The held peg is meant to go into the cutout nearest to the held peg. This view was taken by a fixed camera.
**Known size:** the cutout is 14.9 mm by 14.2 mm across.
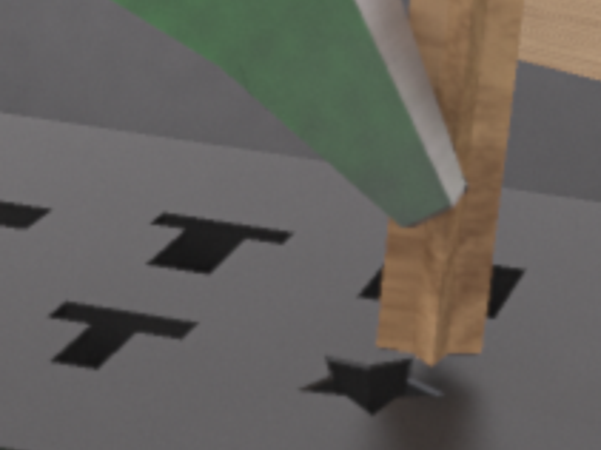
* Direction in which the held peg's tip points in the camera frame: [-0.13, 0.89, 0.44]
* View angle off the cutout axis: 65 deg
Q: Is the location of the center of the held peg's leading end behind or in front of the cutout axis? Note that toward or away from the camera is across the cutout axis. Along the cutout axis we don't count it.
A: Behind
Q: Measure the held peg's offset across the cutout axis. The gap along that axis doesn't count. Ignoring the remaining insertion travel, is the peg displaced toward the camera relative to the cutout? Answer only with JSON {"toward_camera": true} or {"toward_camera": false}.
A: {"toward_camera": false}
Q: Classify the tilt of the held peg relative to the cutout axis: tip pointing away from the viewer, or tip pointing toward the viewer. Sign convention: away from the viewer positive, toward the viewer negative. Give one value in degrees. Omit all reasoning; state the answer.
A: +1
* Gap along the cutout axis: 2.4 mm
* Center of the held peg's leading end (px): (427, 344)
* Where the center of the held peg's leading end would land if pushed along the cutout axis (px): (426, 363)
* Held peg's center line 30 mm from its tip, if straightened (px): (442, 89)
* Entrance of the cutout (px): (370, 382)
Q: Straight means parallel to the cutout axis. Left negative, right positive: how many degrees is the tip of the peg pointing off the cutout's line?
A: -3°
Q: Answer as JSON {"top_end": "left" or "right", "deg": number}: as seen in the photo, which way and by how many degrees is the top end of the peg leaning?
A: {"top_end": "right", "deg": 3}
